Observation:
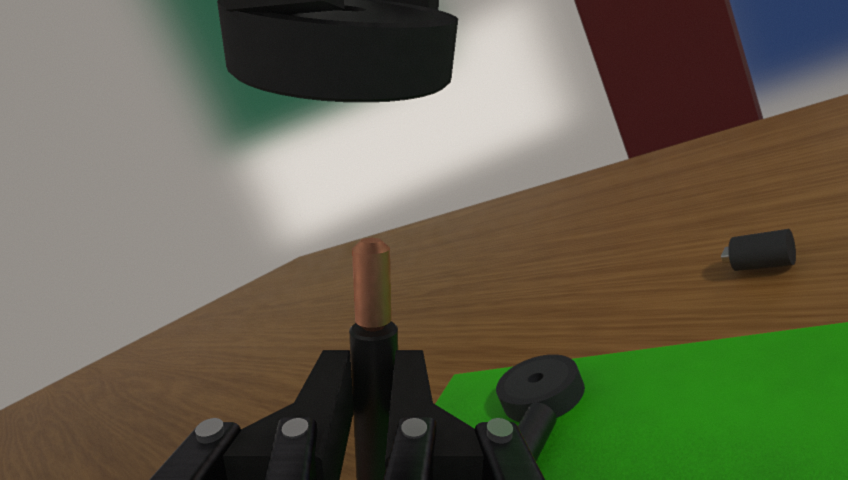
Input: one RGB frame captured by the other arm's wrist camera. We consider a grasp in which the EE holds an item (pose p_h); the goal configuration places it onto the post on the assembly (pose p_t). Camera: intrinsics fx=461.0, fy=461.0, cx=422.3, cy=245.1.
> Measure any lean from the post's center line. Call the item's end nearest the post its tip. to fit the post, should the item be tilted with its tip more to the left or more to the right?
right
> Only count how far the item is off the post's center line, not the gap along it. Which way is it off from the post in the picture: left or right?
Left
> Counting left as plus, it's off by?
5 mm
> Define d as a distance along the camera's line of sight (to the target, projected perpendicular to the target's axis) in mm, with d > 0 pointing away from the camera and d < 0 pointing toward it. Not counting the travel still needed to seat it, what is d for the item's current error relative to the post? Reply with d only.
2
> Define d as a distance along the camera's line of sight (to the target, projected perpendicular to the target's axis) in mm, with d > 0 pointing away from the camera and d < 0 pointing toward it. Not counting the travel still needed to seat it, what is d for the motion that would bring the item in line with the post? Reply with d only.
-2
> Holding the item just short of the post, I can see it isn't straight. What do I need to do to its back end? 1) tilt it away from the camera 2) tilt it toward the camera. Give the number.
1
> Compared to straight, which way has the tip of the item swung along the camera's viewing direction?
Away from the camera
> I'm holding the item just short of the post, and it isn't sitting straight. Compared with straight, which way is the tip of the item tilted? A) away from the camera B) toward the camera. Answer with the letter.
A
